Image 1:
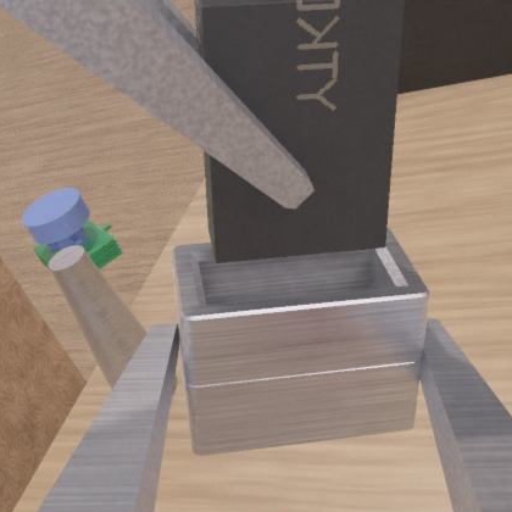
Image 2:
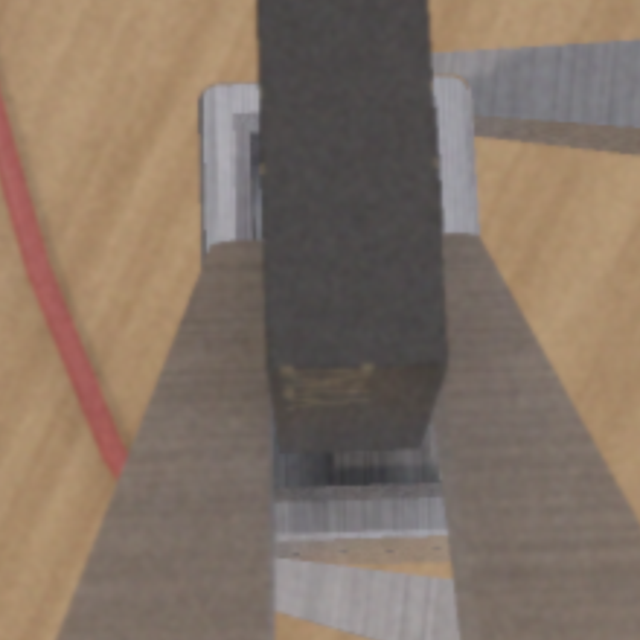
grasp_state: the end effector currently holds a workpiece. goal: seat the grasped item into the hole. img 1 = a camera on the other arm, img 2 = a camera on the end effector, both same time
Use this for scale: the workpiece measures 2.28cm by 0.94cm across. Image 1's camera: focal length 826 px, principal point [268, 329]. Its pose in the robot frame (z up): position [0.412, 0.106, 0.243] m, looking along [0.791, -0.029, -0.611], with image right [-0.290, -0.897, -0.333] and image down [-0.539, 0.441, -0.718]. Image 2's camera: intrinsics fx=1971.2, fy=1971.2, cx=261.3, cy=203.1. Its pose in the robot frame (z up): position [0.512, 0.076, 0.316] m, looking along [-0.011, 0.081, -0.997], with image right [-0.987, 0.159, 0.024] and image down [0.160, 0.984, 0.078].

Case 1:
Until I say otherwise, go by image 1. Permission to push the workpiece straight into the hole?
Yes. It's lined up and straight, so slide it straight in.
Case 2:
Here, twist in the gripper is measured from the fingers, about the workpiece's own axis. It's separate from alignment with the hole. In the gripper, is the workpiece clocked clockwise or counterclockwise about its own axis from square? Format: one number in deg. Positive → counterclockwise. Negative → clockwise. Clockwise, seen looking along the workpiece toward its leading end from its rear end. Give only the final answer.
0
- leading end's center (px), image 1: [295, 239]
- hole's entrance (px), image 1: [294, 267]
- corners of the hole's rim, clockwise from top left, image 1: [197, 254], [373, 238], [398, 282], [206, 300]
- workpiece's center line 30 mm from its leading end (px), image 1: [296, 9]
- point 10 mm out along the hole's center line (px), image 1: [295, 202]
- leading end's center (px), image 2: [343, 286]
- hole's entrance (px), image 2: [342, 299]
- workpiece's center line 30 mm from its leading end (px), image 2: [348, 166]
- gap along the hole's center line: 4.5 mm
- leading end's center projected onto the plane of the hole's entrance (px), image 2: [342, 299]
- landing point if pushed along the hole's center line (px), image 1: [294, 267]
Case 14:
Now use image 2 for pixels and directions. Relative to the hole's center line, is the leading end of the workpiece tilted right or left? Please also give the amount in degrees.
0 deg
